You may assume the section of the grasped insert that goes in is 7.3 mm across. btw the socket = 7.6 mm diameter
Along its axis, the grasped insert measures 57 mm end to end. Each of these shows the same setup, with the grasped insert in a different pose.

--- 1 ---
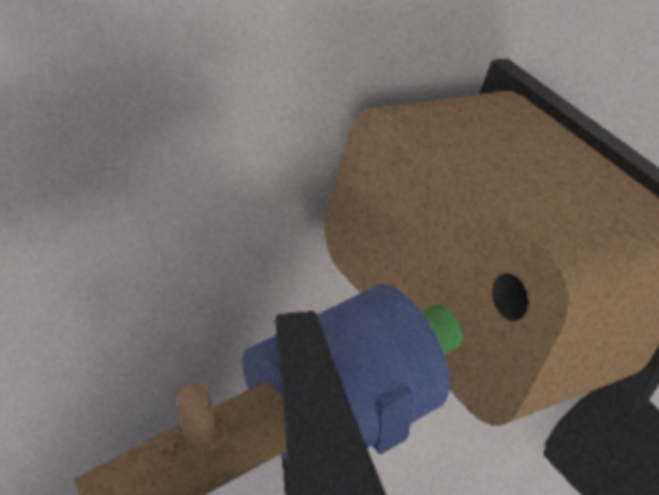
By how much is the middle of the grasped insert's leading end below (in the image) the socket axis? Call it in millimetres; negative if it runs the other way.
+1
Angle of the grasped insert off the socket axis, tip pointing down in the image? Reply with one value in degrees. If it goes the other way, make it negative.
-10
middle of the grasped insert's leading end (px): (446, 325)
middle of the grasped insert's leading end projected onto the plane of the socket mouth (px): (506, 307)

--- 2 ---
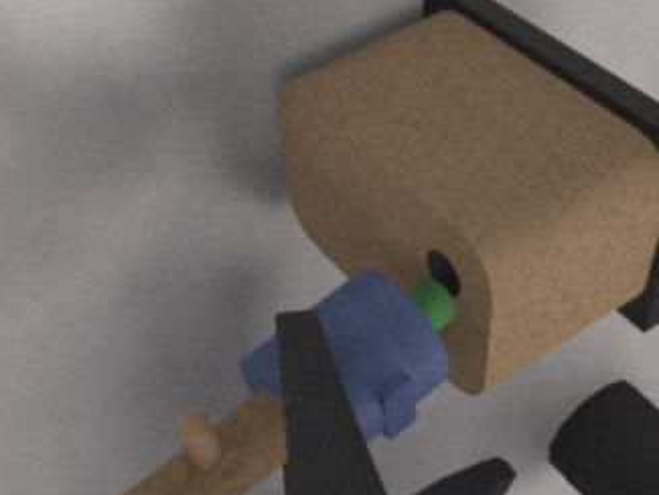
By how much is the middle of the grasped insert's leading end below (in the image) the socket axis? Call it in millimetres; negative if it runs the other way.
+3
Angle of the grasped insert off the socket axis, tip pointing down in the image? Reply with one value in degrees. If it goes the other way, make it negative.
-7
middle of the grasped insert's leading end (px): (439, 297)
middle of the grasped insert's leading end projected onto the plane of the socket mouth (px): (443, 294)

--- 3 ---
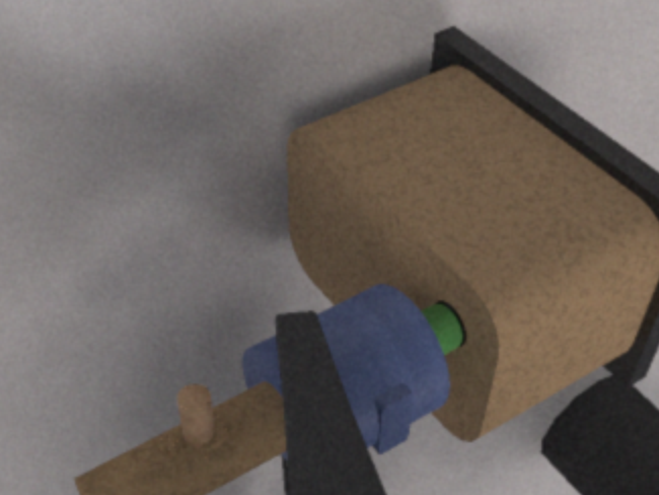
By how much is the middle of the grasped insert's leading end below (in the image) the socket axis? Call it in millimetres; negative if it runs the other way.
0
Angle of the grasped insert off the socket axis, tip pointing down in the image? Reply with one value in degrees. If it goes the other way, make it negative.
0
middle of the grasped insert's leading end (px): (446, 325)
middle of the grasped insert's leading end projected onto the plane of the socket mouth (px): (449, 323)

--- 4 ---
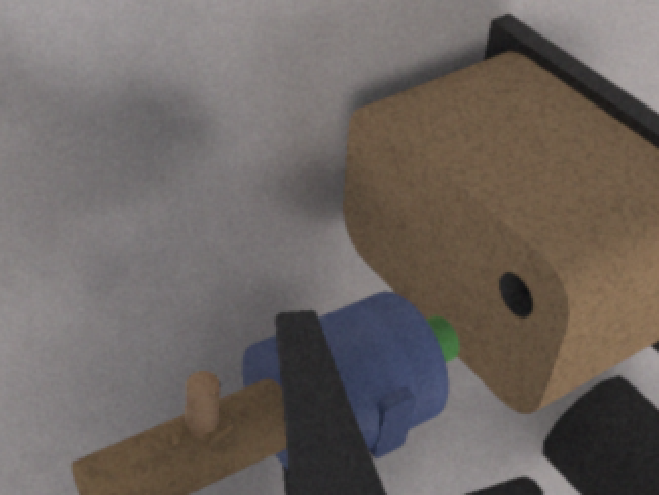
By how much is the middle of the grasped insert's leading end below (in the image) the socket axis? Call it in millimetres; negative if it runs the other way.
+1
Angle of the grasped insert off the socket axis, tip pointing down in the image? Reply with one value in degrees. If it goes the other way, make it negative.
+2
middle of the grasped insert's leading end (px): (444, 337)
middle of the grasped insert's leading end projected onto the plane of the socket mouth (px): (508, 304)
